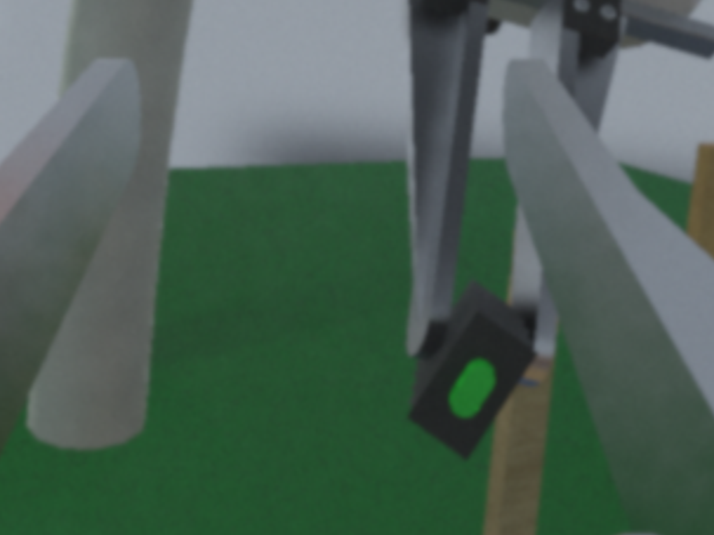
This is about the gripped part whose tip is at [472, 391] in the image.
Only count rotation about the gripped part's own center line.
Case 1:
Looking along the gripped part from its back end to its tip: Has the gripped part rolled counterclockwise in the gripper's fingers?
Yes

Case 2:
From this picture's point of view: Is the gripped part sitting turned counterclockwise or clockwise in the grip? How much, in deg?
Clockwise, 18.6°
